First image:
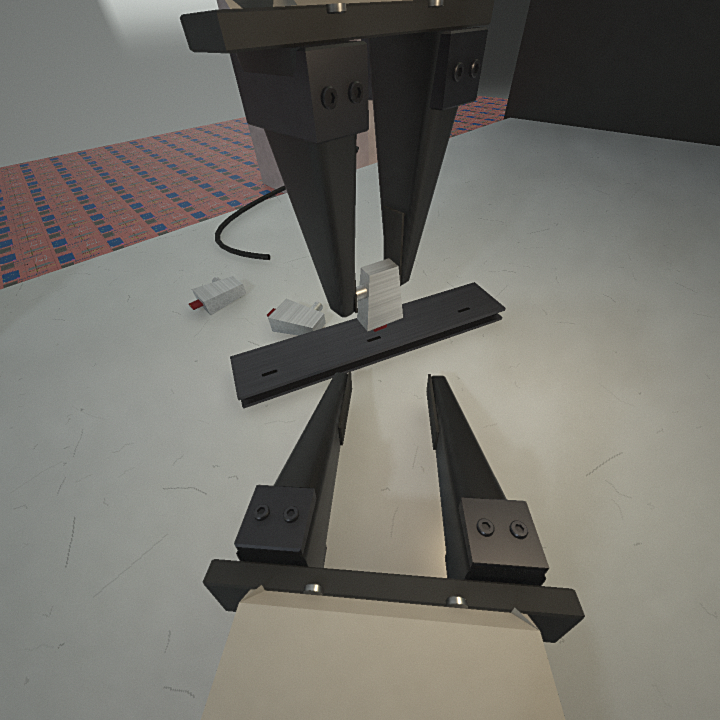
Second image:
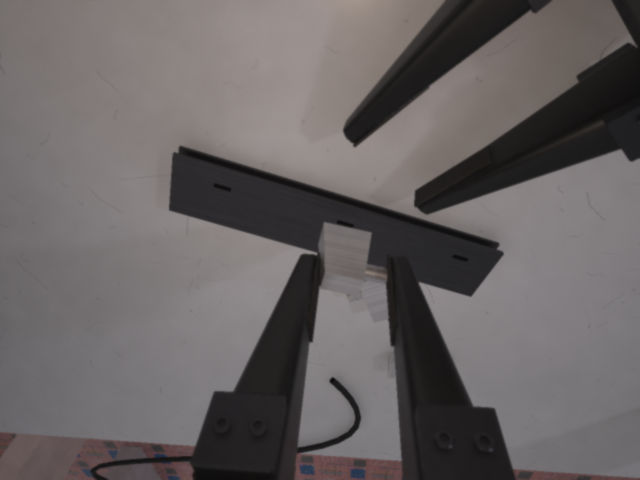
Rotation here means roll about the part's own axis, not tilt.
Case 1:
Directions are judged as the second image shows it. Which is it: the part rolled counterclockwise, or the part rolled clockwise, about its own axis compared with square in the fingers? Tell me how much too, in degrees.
Clockwise, 13°
